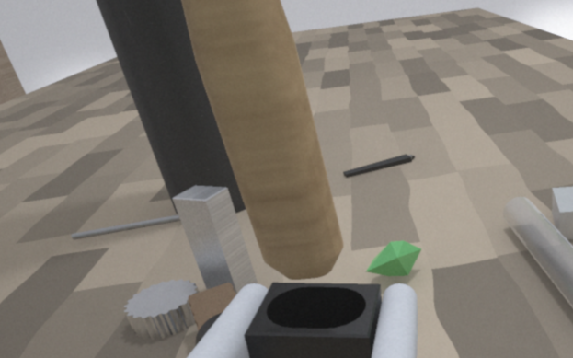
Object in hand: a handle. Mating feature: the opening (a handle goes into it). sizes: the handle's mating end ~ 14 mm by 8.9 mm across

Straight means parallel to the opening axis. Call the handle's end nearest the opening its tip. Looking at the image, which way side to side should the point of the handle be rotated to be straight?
Left

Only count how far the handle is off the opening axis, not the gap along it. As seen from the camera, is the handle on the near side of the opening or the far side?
near

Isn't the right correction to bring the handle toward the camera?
No

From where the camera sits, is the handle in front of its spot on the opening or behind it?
in front
